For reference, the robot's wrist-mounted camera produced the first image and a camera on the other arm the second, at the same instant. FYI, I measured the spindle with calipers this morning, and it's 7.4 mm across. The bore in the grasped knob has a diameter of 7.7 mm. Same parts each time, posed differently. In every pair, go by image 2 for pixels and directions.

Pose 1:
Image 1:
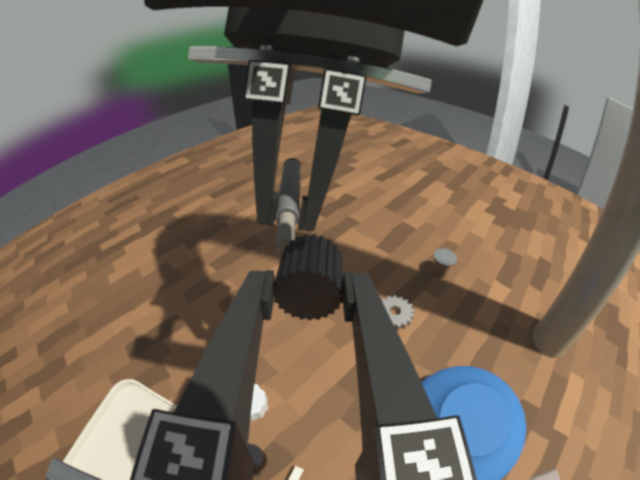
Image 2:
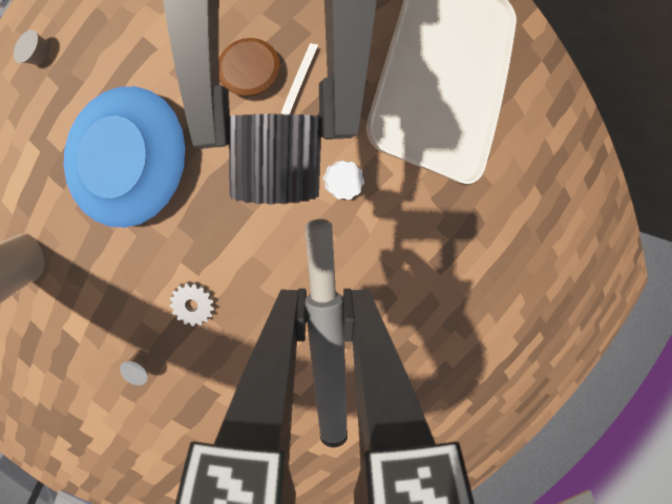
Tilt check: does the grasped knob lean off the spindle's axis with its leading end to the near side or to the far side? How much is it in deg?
near side, 1°
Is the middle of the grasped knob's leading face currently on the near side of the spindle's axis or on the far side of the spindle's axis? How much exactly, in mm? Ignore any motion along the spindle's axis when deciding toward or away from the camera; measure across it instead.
near side, 0.5 mm
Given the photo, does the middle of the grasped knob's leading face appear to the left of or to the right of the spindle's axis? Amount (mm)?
left, 10.8 mm
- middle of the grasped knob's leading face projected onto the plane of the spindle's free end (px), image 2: (278, 226)

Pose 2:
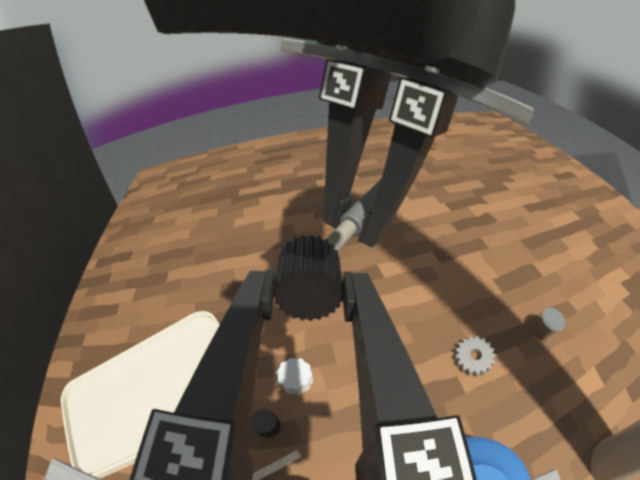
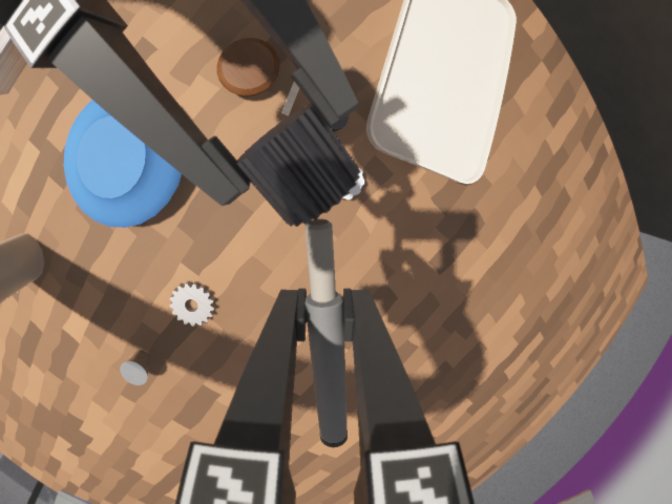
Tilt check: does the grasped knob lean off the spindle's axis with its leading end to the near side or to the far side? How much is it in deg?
far side, 10°
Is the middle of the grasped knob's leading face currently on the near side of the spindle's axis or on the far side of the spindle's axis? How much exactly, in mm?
near side, 2.2 mm
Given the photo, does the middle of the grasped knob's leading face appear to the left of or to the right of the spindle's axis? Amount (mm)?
right, 1.4 mm
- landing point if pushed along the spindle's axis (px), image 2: (323, 224)

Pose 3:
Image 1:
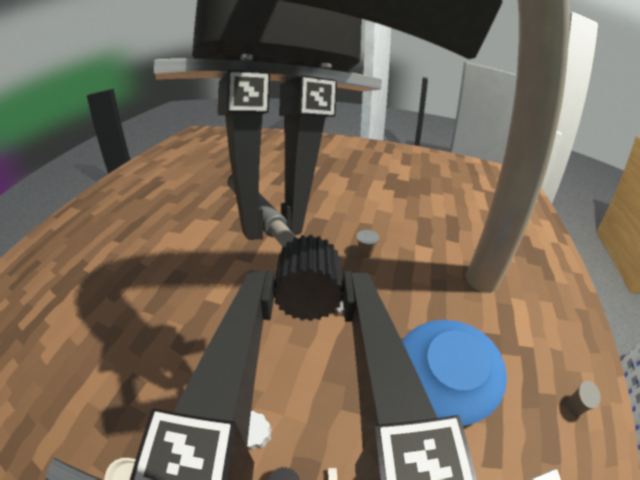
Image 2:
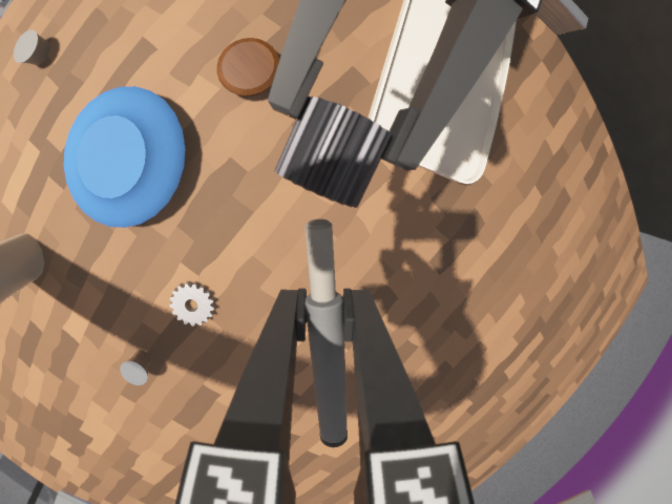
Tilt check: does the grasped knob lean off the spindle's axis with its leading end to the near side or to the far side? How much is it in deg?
near side, 3°
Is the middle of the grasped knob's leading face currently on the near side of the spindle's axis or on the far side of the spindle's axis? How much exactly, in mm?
near side, 1.6 mm
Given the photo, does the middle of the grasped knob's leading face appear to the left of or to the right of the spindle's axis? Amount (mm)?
right, 0.2 mm
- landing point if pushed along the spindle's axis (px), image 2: (319, 223)

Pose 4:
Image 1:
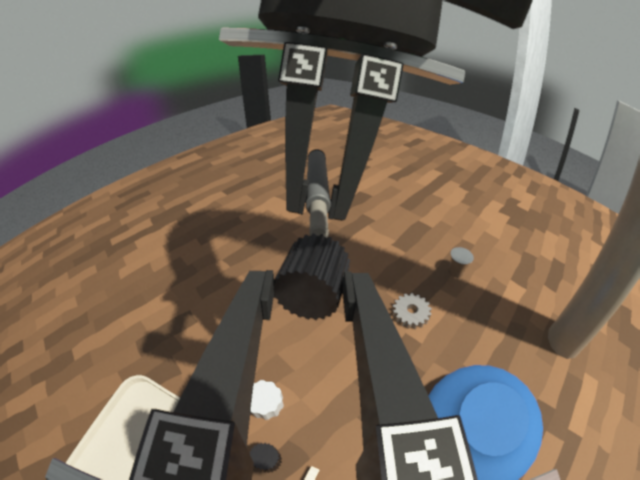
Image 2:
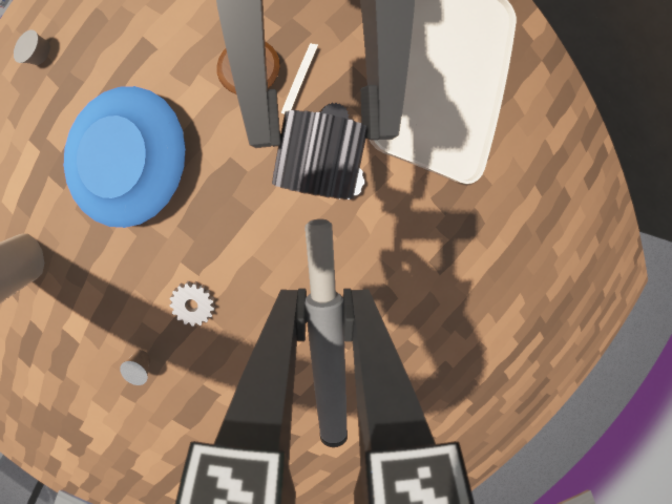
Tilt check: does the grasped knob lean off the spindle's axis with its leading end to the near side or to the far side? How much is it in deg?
near side, 5°
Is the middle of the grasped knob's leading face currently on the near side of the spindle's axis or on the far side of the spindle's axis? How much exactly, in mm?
far side, 5.9 mm
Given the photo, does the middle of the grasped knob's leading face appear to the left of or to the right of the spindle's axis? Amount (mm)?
left, 0.9 mm
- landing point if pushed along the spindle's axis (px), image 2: (314, 216)

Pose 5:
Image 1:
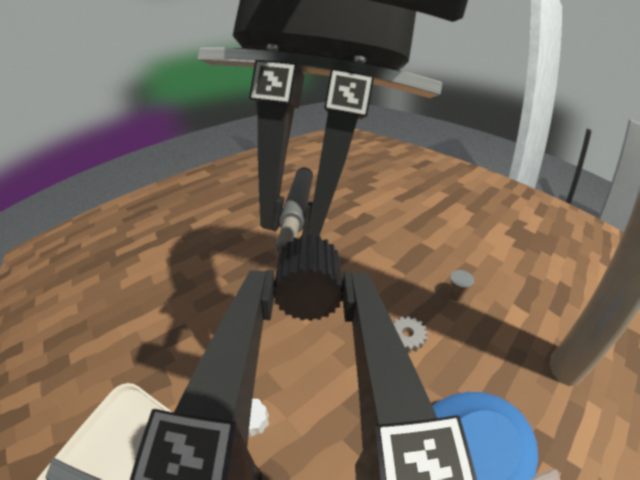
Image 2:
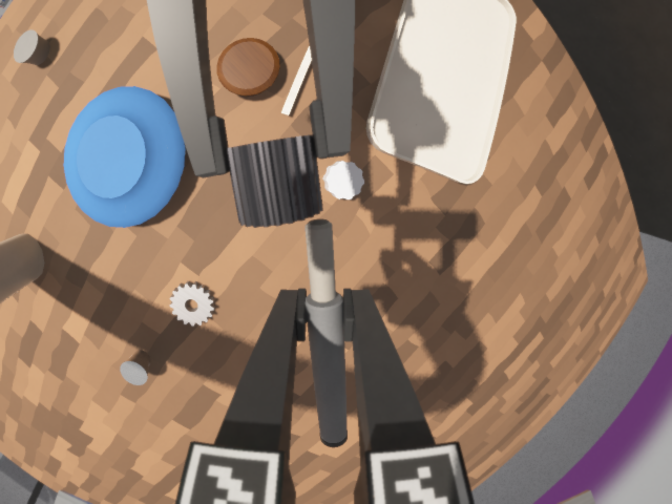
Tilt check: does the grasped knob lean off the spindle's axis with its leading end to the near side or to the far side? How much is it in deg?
near side, 2°
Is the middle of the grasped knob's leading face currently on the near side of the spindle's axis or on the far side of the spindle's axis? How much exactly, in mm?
far side, 2.2 mm
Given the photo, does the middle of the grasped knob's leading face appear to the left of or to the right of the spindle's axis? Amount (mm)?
left, 9.8 mm
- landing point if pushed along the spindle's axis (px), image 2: (281, 222)

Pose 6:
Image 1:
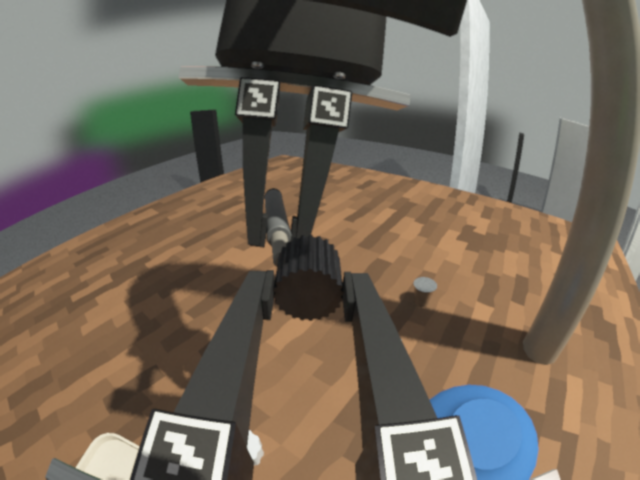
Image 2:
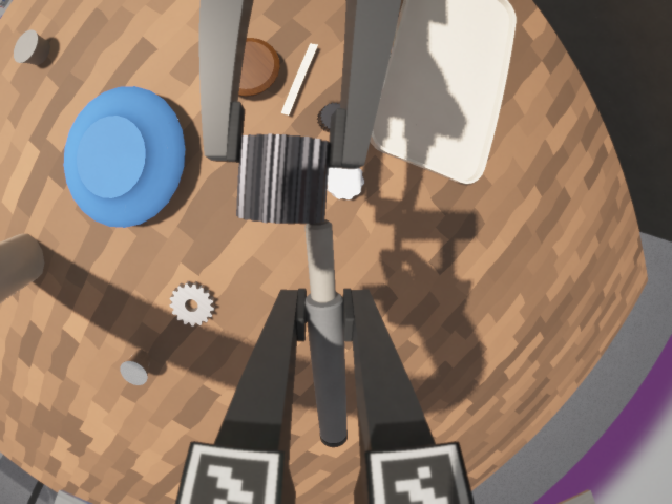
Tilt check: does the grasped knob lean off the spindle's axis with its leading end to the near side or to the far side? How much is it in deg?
near side, 9°
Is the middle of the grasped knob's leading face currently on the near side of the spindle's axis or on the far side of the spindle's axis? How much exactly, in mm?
near side, 1.3 mm
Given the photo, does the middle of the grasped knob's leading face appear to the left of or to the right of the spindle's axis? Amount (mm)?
left, 9.8 mm
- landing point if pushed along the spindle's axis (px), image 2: (281, 226)
